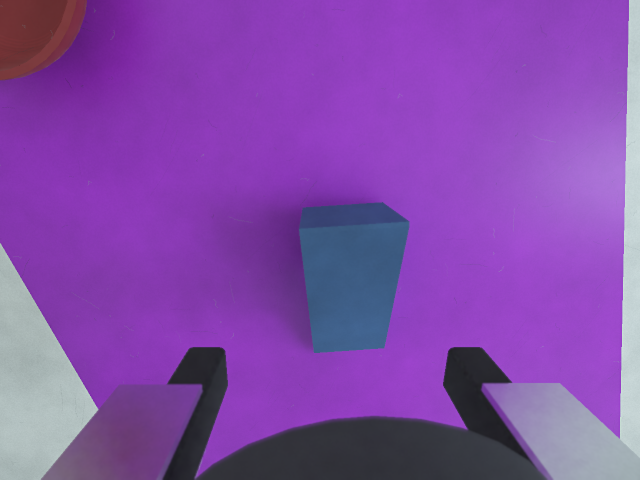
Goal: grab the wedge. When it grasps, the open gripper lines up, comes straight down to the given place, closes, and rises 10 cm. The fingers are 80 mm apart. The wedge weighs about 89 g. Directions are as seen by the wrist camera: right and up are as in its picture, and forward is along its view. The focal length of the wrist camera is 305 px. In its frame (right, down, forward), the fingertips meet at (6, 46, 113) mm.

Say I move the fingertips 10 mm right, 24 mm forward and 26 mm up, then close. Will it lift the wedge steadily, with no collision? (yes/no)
no

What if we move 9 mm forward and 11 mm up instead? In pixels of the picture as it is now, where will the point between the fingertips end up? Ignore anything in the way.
(335, 328)

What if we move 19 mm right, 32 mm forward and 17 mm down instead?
(373, 372)

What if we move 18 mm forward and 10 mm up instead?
(334, 324)

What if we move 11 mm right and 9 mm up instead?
(366, 340)

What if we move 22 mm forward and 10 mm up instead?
(334, 322)

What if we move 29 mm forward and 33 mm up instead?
(333, 269)
